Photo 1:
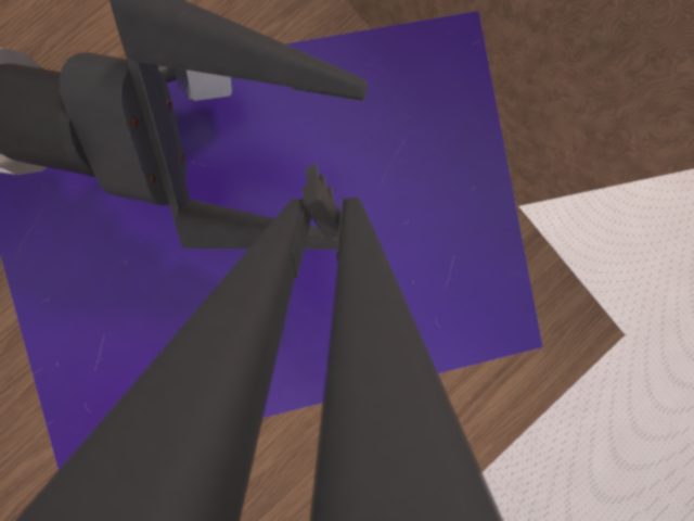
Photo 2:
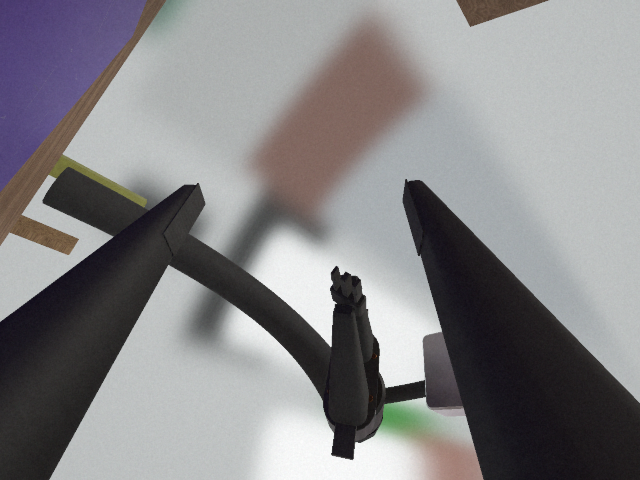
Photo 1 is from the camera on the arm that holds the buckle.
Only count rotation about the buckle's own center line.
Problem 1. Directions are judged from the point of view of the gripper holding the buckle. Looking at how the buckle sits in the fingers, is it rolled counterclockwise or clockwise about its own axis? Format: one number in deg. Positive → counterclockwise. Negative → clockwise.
26.1

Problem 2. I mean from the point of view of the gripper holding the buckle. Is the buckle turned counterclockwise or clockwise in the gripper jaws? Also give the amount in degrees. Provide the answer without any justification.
Counterclockwise, 26.1°
